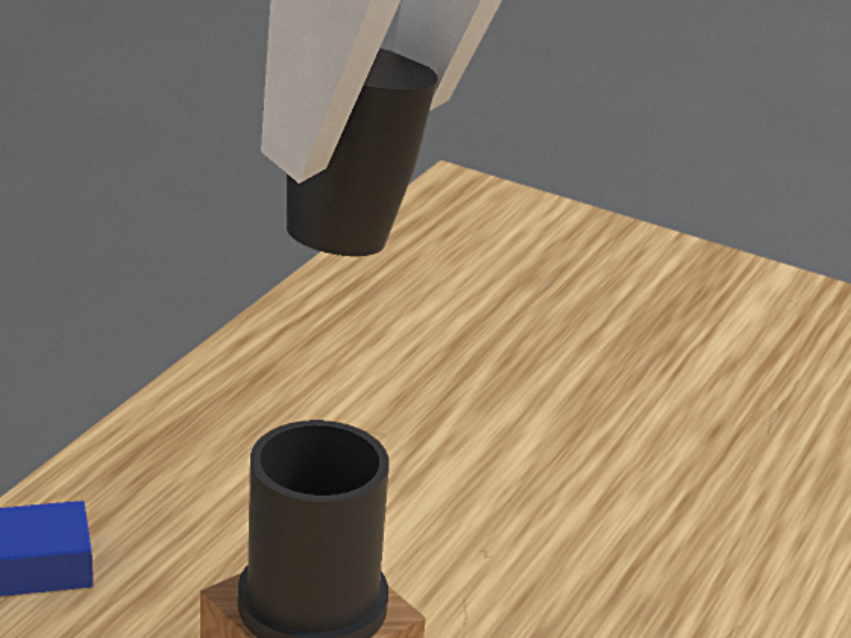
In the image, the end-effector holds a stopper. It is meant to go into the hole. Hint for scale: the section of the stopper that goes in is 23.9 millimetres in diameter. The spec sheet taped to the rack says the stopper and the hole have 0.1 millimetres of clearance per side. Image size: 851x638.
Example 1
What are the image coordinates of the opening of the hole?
(319,459)

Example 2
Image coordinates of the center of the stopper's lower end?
(335,235)

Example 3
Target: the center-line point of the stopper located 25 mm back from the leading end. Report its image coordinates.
(359,107)

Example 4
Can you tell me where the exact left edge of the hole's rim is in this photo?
(260,456)

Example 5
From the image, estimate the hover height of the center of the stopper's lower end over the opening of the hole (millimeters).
50.6 mm

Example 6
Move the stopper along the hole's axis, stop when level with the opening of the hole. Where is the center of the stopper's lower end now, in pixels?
(324,456)

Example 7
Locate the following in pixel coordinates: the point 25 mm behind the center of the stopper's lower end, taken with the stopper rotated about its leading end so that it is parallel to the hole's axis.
(342,111)

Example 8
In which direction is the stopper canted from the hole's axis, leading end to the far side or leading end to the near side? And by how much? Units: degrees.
Near side, 6.8°

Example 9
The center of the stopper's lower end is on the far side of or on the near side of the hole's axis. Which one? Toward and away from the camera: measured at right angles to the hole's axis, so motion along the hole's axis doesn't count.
Far side

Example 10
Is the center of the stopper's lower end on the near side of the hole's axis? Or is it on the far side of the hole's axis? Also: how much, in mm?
Far side, 1.1 mm

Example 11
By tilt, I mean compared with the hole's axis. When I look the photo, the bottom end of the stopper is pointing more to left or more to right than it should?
left

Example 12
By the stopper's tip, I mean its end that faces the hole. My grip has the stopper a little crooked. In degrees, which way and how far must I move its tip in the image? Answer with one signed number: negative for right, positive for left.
-7.0°

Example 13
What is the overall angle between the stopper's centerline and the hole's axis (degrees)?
9.8°
